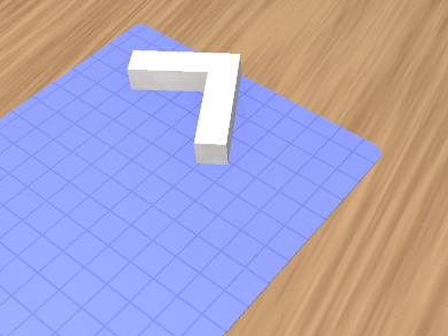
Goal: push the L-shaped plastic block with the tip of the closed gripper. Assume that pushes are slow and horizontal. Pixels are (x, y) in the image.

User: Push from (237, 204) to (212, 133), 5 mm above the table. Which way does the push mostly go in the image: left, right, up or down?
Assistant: up

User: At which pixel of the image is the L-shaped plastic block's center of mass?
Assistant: (200, 91)

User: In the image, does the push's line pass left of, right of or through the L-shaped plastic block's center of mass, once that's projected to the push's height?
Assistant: Through it

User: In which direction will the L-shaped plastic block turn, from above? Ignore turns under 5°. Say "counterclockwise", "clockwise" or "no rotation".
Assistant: no rotation
